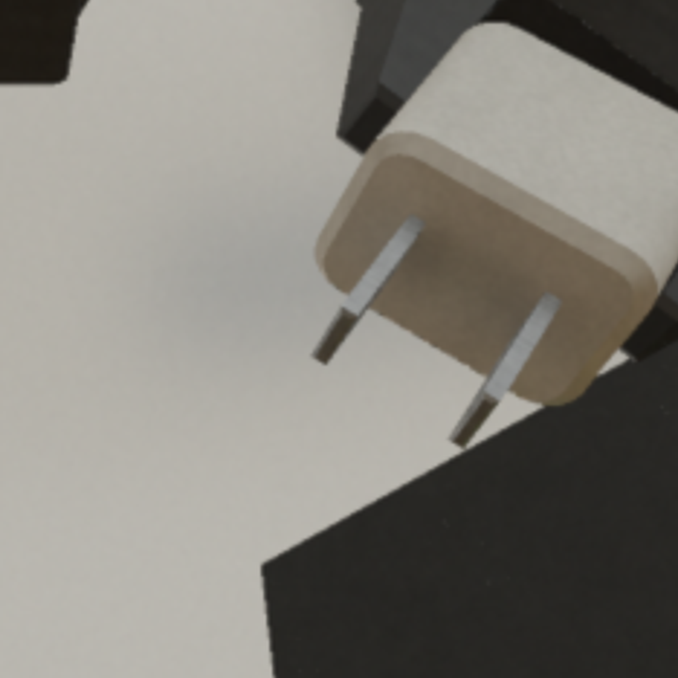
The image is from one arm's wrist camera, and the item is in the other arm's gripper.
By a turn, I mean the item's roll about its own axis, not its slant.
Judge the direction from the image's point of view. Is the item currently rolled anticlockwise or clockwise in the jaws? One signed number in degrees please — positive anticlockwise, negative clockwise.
8
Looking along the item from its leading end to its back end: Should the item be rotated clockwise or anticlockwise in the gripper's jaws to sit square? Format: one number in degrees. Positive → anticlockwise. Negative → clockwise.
-8
